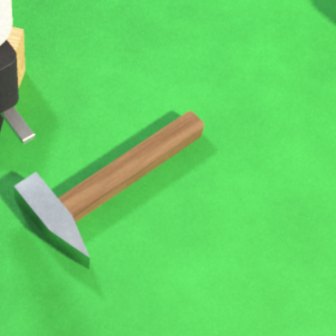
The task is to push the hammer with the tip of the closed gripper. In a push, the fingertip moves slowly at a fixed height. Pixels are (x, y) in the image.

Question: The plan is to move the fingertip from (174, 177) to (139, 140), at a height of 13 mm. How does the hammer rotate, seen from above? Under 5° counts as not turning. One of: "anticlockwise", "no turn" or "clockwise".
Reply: anticlockwise
